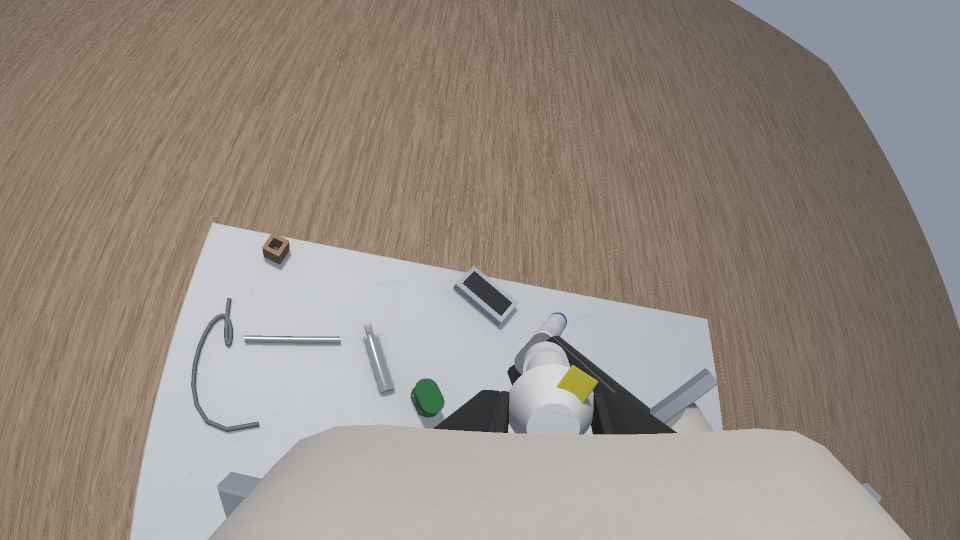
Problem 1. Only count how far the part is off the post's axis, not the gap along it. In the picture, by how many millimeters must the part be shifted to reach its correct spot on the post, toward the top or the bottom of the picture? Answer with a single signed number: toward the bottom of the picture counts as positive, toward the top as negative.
+3 mm
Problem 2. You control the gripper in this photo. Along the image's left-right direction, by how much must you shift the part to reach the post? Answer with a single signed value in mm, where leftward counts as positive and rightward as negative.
+9 mm
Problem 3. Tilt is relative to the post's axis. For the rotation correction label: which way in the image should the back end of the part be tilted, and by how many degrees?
Left, 8°
